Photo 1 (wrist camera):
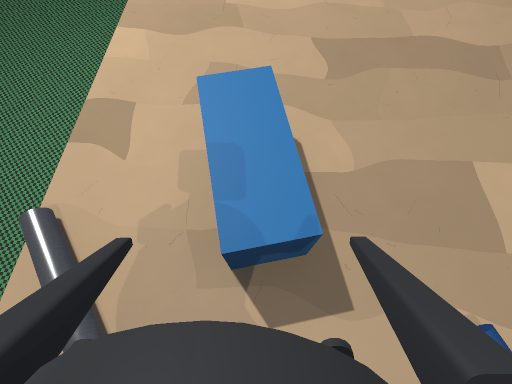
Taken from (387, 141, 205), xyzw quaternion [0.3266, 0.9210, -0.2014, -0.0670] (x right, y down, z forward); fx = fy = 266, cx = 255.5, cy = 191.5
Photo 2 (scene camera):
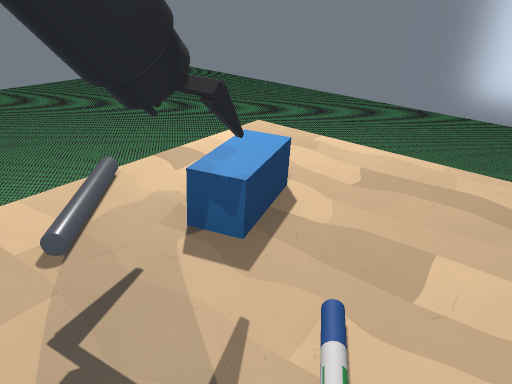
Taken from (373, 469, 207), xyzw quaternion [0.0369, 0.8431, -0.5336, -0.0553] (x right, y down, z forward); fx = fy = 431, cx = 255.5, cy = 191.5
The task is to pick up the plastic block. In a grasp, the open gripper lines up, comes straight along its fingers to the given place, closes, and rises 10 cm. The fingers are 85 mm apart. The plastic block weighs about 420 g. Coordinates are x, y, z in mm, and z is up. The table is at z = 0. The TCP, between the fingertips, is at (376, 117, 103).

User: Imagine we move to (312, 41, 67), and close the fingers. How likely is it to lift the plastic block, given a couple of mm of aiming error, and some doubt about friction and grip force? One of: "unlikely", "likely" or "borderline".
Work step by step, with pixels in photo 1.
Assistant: Open fingertips: (187, 107) and (314, 106)
Their height above the table: 67 mm
Way in: clear.
Between the pads: nothing. They close 10 mm short of it.
Answer: unlikely

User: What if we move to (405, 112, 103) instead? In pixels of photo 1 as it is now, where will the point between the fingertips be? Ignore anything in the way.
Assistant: (170, 277)
